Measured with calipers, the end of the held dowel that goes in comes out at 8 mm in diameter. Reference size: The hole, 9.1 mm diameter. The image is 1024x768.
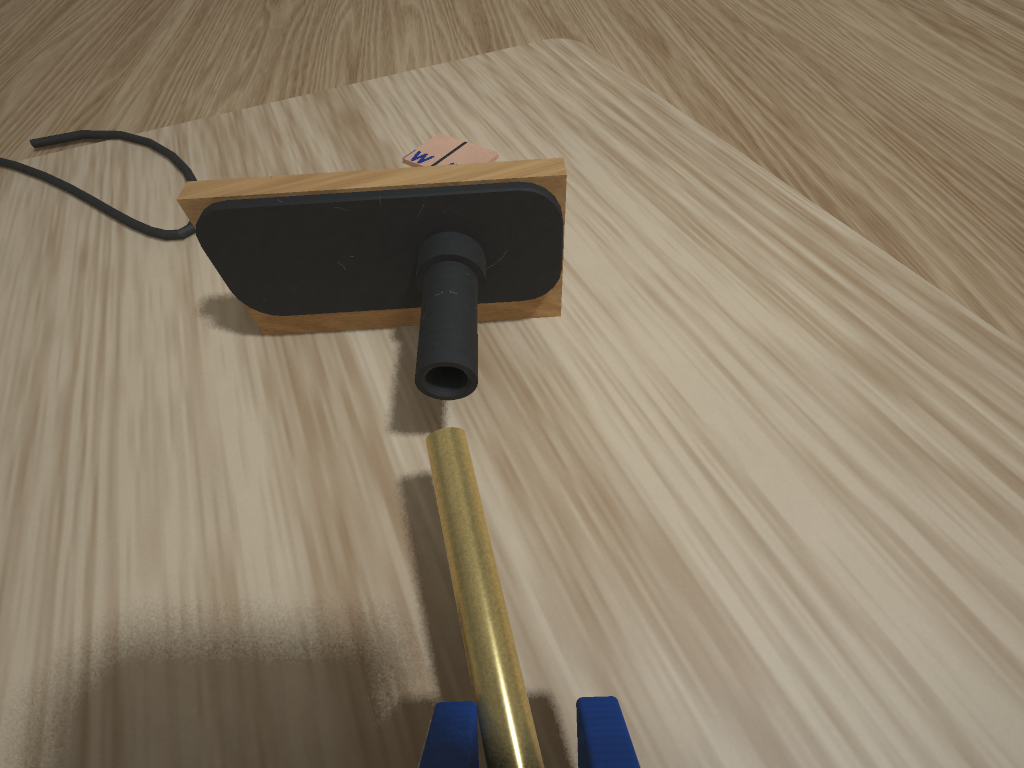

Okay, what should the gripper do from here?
Swing the held dowel's back end 13 degrees to the left and 4 degrees nearer to the camera, pivoting on its tip. Shift the held dowel 1.7 mm nearer to the camera. Then slide it straight in.
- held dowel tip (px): (445, 437)
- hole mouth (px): (446, 382)
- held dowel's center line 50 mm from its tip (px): (507, 728)
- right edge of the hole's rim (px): (468, 383)
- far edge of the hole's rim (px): (446, 394)
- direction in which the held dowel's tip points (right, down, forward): [-0.26, -0.83, 0.50]
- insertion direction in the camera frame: [-0.05, -0.80, 0.59]
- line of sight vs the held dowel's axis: 63 degrees
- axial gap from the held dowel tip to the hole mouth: 12.6 mm
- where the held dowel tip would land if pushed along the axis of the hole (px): (447, 387)
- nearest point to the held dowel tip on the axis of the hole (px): (444, 432)
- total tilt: 13 degrees
